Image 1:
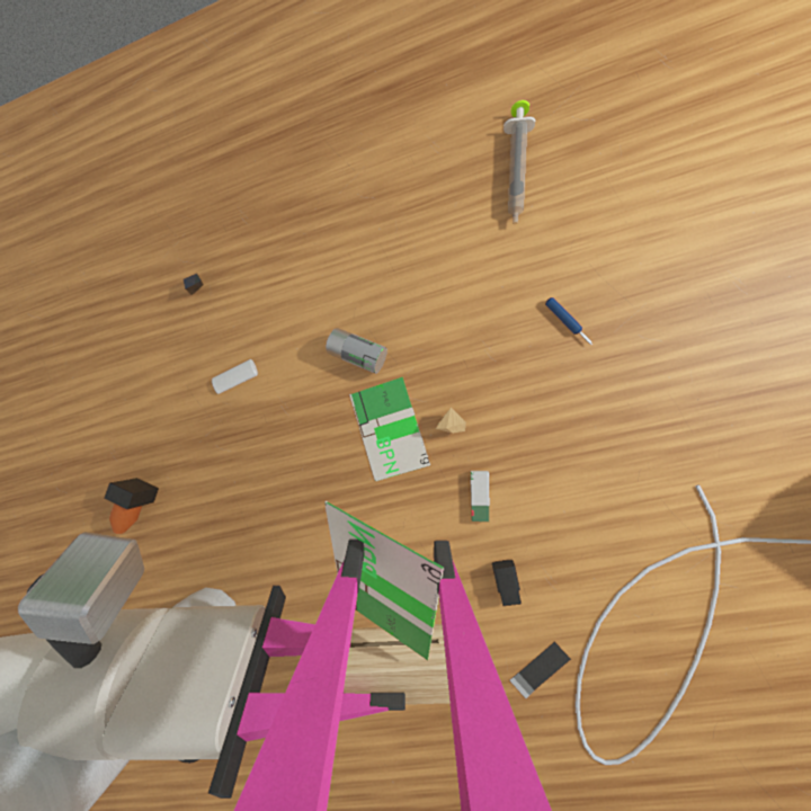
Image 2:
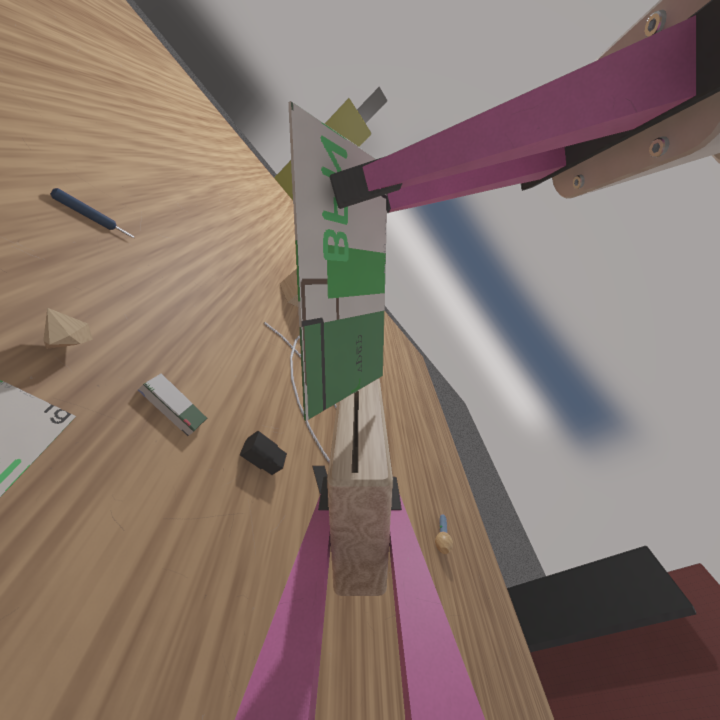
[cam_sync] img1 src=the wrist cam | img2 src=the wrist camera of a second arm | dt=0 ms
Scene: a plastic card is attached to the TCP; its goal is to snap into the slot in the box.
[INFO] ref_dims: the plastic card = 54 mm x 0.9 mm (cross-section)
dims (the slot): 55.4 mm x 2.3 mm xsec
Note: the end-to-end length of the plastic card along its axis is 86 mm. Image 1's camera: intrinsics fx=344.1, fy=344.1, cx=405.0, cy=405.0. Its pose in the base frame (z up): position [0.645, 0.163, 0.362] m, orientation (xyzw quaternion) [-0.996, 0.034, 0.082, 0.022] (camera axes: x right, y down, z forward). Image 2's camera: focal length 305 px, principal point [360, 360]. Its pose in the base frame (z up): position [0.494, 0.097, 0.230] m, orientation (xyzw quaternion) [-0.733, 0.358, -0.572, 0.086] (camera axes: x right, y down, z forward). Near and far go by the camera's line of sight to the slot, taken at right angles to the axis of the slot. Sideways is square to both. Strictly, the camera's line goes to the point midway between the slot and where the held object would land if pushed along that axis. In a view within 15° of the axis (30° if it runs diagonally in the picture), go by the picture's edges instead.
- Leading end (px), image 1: [382, 628]
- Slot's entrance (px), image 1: [388, 643]
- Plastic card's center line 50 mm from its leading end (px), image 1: [381, 580]
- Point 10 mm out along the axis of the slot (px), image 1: [385, 635]
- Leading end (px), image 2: [350, 394]
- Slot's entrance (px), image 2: [355, 423]
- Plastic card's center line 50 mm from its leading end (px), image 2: [350, 260]
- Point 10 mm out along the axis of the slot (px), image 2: [355, 402]
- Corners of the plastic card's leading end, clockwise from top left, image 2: [306, 419], [379, 376], [381, 377], [308, 420]
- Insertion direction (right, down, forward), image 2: [0.00, 0.92, 0.39]
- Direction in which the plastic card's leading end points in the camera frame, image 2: [0.00, 0.96, 0.26]
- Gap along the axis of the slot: 0.0142 m
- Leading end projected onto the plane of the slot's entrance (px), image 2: [351, 424]
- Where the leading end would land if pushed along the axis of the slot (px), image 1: [386, 639]
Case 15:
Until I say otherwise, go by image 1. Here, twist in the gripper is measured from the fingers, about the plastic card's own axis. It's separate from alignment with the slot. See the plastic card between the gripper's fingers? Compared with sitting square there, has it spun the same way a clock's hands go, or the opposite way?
It has spun the same way as a clock's hands, by 31°.
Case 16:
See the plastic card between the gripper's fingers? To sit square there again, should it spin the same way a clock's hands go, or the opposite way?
It should spin the opposite way to a clock's hands, by 31°.
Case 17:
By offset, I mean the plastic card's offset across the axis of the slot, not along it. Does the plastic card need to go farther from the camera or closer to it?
Closer to the camera, by 2.1 mm.
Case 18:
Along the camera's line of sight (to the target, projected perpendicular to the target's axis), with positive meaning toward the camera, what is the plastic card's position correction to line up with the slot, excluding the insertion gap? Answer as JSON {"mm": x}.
{"mm": 2.1}
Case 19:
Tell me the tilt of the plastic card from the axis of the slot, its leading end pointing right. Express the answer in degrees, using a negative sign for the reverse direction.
-7
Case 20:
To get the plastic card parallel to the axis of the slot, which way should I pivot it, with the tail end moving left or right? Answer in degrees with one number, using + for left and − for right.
7
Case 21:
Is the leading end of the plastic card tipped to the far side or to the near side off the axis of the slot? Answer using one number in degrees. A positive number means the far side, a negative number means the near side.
3
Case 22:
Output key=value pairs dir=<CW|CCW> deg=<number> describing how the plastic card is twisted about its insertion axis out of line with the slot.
dir=CW deg=31
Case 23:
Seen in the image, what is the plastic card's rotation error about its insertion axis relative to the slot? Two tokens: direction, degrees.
clockwise 31
